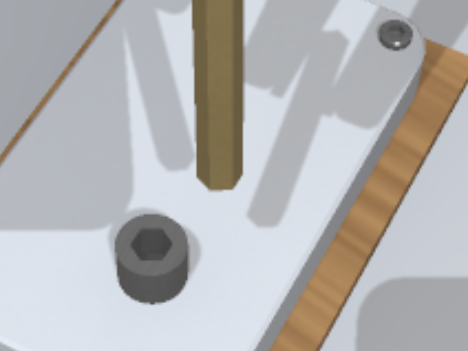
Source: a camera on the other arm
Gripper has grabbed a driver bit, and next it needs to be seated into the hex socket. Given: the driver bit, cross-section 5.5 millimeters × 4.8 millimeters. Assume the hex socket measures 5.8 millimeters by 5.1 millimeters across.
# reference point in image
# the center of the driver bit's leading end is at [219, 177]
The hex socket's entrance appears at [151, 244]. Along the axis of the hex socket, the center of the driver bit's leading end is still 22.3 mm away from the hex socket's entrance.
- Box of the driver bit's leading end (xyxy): [198, 162, 241, 192]
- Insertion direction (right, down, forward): [0.01, 0.51, 0.86]
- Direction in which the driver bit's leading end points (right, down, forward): [0.03, 0.63, 0.78]
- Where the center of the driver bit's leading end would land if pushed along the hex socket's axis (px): [216, 274]
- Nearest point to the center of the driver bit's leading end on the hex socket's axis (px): [147, 145]
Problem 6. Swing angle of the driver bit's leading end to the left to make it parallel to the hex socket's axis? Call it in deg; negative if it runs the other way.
+1
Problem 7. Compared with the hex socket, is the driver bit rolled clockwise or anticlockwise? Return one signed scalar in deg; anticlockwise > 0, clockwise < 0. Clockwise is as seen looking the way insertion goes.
+2
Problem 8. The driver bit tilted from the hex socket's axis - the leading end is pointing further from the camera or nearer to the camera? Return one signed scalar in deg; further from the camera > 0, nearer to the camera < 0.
-8
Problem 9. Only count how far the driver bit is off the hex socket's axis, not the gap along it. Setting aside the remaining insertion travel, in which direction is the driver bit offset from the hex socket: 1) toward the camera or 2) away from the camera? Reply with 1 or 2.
1
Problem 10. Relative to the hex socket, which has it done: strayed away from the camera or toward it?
toward
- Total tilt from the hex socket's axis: 8°
